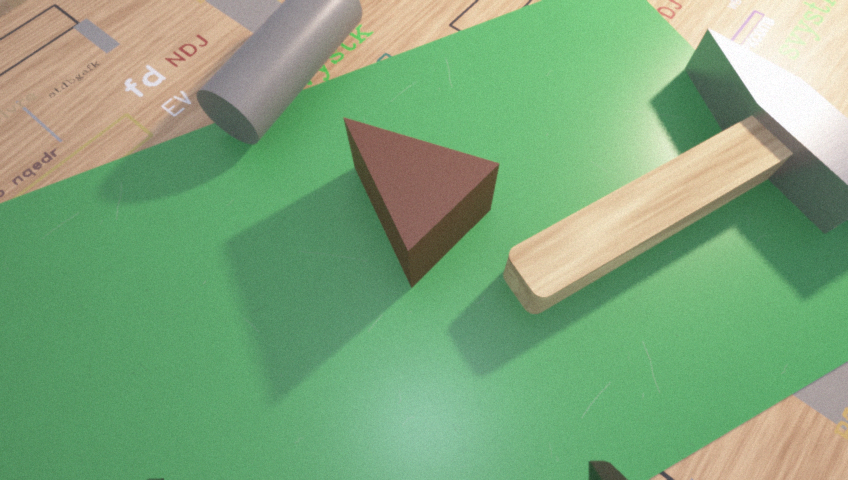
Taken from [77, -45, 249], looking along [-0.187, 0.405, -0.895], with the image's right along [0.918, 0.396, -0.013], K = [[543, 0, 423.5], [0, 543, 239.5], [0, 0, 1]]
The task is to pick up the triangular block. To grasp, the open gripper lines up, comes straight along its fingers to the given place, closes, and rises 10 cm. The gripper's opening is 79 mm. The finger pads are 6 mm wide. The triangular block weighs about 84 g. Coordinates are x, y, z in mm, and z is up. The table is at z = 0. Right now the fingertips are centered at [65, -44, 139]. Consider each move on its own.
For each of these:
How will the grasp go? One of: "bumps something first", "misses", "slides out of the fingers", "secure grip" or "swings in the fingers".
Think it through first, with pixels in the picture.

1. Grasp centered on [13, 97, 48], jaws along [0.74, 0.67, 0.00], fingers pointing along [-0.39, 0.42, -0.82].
Open fingertips: [342, 154] and [505, 108]
Their height above the table: 48 mm
Way in: clear.
Between the pads: nothing. They close 4 mm short of it.
Answer: misses

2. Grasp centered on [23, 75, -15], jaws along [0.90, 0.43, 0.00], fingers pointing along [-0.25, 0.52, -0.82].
Open fingertips: [354, 242] and [500, 236]
Their height above the table: -15 mm
Way in: a finger hits the hammer at [515, 256].
Answer: bumps something first
